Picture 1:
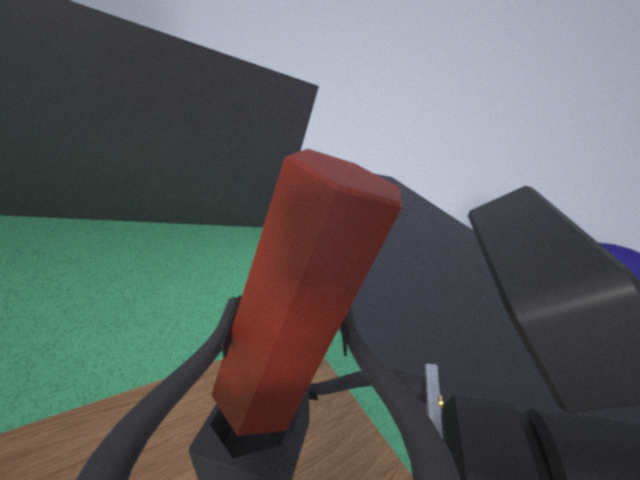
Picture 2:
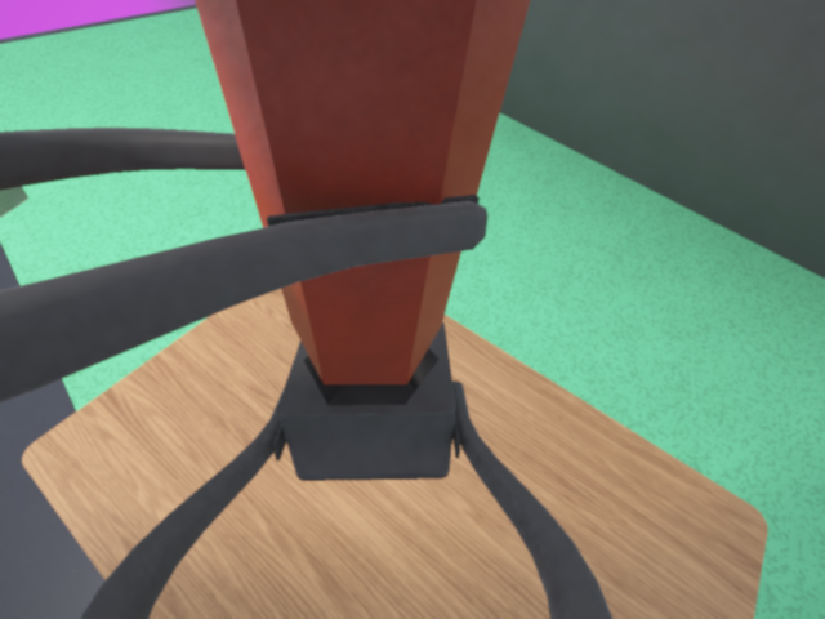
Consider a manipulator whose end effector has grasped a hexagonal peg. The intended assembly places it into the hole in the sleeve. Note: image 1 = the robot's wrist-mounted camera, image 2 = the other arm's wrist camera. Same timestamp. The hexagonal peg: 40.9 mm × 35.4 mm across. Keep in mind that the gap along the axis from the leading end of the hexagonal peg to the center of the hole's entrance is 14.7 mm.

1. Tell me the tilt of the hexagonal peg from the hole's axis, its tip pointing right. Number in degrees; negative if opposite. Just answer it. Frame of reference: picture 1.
-19
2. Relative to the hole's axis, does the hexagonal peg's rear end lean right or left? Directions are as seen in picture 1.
Right
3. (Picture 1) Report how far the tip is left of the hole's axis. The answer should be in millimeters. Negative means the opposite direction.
-2
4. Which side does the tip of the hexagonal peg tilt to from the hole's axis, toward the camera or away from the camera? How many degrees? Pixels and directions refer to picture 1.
Away, 7°
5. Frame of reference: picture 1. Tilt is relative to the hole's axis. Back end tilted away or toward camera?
toward
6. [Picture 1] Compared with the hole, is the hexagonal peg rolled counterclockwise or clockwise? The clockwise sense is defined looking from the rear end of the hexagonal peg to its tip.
Counterclockwise
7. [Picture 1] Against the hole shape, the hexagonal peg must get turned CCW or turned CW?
CW
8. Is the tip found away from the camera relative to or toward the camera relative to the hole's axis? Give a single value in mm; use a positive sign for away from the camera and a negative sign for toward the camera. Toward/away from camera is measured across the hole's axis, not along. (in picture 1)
-1
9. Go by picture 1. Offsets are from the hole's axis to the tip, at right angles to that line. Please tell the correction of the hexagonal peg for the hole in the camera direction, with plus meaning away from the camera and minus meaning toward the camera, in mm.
+1 mm
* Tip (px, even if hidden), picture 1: (257, 394)
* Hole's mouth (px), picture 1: (254, 413)
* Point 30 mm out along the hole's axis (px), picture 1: (247, 369)
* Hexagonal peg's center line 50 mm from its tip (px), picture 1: (290, 314)
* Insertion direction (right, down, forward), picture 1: [0.00, 0.90, 0.44]
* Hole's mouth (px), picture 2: (371, 359)
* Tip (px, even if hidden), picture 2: (367, 326)
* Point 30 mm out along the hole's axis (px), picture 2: (364, 273)
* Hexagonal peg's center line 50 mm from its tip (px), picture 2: (366, 169)
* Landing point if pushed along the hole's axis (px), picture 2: (371, 365)
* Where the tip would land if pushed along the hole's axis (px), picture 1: (259, 414)
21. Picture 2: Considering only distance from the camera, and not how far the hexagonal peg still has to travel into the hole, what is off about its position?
It is too close to the camera
